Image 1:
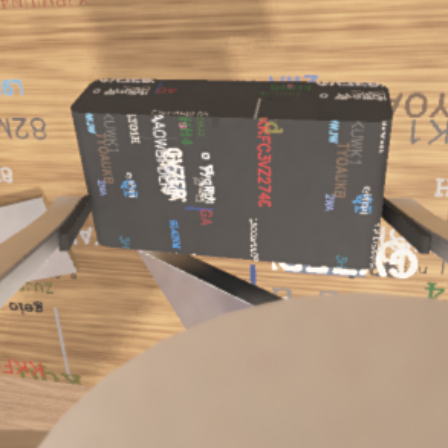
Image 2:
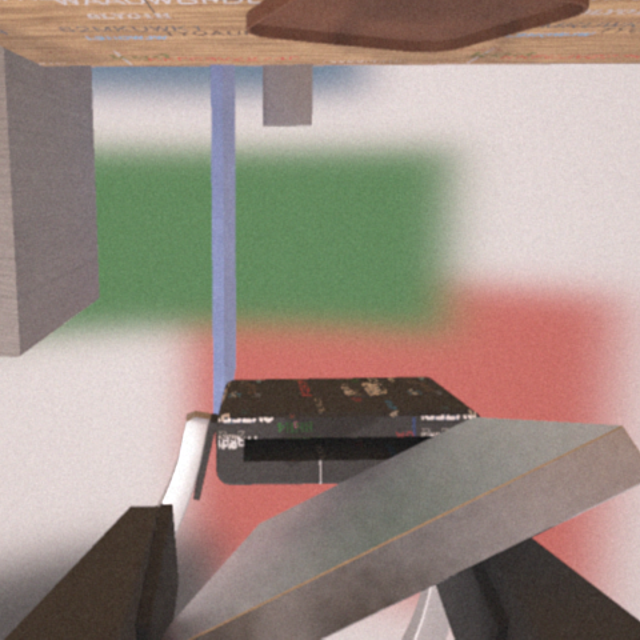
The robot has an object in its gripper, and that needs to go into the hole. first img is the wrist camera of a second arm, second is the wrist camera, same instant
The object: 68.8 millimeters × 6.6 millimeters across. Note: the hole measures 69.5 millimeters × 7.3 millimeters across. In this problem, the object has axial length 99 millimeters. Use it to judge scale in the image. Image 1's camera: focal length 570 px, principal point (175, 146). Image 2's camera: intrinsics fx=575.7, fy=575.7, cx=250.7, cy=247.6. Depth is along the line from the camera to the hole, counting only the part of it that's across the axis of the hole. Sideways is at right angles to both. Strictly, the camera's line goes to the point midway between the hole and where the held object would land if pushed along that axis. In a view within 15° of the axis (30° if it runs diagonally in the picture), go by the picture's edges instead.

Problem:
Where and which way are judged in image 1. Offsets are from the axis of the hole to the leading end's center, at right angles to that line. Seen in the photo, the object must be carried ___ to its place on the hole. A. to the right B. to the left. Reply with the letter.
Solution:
A
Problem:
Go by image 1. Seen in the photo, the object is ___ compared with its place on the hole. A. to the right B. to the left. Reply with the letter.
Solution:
B
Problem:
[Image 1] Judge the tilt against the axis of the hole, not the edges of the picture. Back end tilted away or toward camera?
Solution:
away
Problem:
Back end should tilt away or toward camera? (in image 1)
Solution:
toward
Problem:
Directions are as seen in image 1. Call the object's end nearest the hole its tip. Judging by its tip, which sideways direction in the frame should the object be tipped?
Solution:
Right
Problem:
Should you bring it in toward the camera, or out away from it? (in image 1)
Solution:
Out away from it
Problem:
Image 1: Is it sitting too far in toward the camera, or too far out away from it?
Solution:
Too far in toward the camera
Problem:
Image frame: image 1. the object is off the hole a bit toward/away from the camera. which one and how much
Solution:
toward, 4 mm
